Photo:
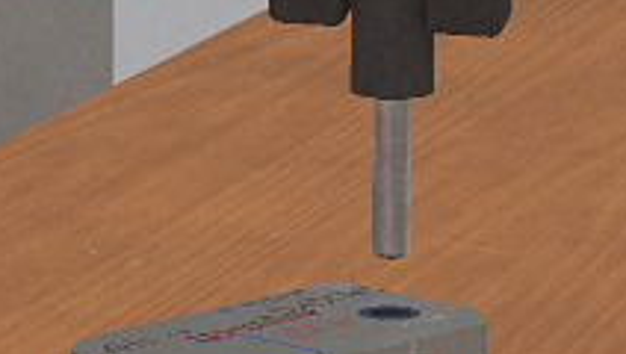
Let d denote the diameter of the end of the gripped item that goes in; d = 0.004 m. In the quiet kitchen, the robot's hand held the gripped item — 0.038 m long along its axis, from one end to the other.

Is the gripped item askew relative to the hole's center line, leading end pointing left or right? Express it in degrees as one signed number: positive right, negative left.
0

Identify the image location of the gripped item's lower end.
[390, 256]

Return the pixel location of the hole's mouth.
[389, 313]

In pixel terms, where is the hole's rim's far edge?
[389, 308]

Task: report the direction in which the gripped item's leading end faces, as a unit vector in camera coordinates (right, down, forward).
[0.00, 0.98, 0.18]

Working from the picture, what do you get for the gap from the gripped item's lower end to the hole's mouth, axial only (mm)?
6

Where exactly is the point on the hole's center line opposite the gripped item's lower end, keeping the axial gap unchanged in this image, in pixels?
[389, 256]

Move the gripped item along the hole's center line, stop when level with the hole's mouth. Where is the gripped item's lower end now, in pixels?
[390, 313]

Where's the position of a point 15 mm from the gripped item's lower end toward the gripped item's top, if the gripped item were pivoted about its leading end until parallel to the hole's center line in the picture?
[391, 119]
